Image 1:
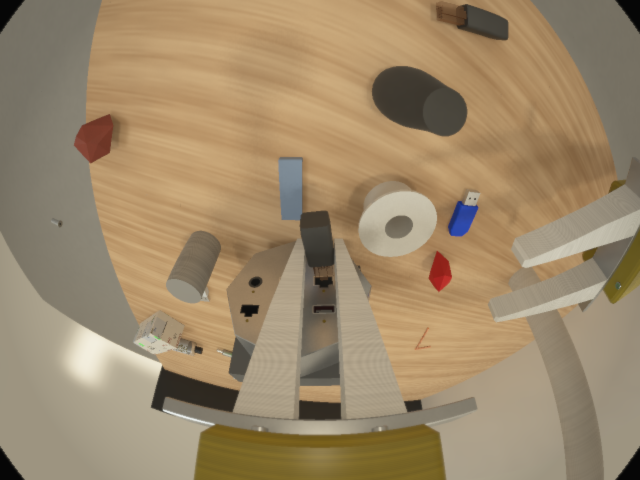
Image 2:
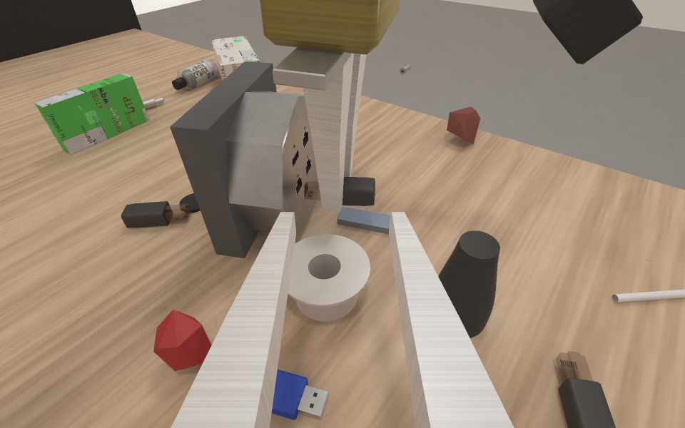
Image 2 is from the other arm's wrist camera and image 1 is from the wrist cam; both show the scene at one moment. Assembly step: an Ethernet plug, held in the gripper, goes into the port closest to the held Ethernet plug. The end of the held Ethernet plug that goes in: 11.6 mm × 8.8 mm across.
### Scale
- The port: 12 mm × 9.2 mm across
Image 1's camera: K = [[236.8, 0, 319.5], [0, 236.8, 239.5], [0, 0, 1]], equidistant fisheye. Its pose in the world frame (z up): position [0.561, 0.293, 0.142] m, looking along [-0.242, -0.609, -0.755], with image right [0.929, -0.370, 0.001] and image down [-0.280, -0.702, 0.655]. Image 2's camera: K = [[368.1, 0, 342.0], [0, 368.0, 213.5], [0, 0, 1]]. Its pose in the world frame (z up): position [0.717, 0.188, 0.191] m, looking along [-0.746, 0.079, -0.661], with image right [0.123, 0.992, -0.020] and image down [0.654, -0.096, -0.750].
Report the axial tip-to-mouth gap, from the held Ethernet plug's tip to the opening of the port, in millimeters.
5 mm
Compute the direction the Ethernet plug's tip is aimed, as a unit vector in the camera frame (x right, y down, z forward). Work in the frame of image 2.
[-0.99, -0.03, 0.15]
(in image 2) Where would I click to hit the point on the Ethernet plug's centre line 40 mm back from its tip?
(366, 191)
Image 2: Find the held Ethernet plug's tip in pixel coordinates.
(306, 190)
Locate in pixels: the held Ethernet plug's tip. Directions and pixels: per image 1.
(324, 273)
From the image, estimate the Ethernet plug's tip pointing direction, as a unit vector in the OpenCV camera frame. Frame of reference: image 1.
[0.13, 0.71, 0.69]
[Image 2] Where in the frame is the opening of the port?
(299, 186)
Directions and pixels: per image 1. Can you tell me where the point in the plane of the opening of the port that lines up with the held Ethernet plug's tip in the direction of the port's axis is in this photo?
(324, 278)
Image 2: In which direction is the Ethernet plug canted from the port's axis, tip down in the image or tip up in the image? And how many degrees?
Down, 5 degrees
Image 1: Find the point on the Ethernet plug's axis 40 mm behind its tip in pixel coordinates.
(315, 227)
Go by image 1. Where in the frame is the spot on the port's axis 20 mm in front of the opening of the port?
(322, 259)
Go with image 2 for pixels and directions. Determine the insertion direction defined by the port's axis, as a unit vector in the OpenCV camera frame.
[-0.98, -0.12, 0.17]
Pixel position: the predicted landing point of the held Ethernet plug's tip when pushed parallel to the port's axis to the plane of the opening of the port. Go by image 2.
(299, 189)
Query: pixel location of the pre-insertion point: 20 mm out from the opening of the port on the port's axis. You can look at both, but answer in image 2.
(328, 189)
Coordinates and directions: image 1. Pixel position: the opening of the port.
(323, 280)
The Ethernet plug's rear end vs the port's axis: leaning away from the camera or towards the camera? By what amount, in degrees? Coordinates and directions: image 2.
Away, 1 degree
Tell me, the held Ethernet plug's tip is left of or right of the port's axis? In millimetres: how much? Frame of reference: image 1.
Right, 1 mm
